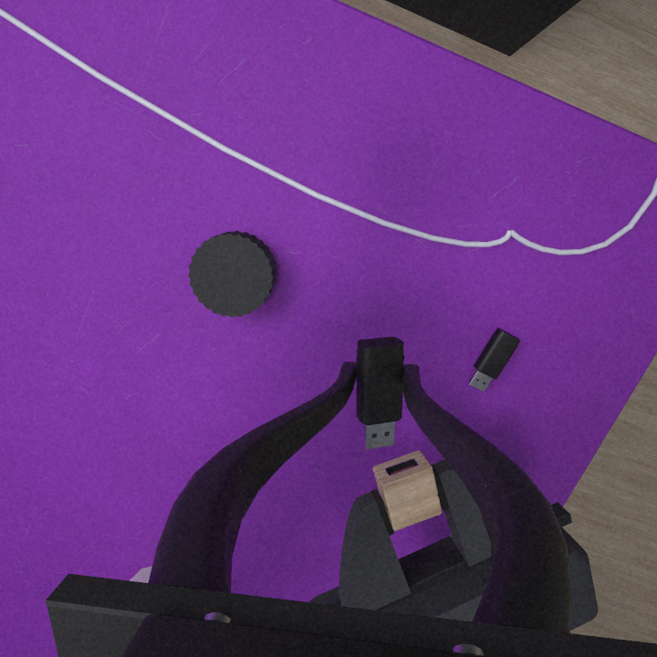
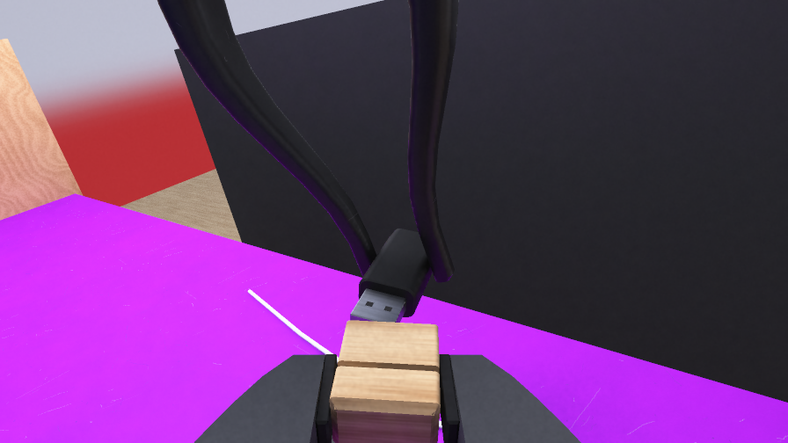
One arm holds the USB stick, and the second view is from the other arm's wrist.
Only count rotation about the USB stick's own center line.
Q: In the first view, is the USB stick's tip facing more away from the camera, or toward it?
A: away

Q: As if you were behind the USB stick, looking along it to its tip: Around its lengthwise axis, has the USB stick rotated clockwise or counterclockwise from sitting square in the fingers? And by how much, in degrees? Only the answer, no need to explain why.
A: 24° counterclockwise

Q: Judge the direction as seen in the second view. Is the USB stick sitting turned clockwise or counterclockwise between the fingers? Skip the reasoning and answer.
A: clockwise
